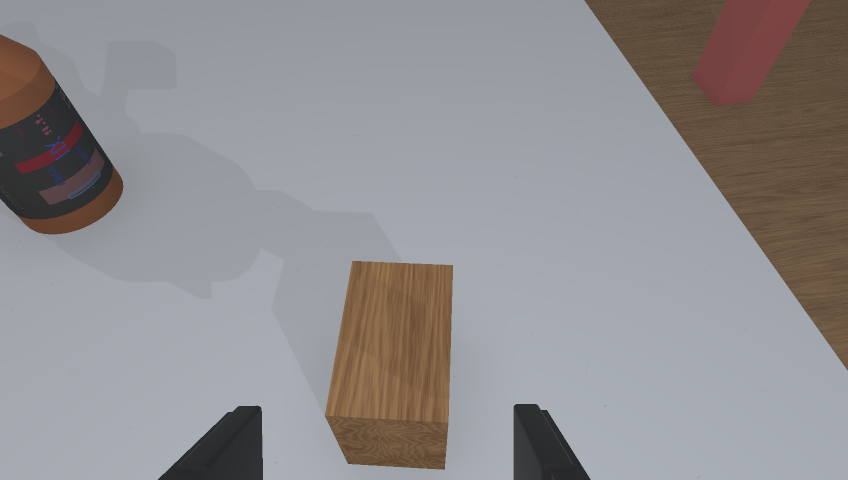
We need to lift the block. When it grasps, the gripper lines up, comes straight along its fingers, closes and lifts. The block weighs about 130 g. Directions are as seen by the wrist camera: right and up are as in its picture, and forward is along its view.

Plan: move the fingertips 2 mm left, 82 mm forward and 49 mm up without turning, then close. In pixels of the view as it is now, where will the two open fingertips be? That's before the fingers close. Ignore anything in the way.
[317, 263] and [476, 261]

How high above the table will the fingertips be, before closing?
70 mm

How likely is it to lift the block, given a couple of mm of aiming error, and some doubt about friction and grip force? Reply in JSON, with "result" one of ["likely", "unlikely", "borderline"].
{"result": "likely"}
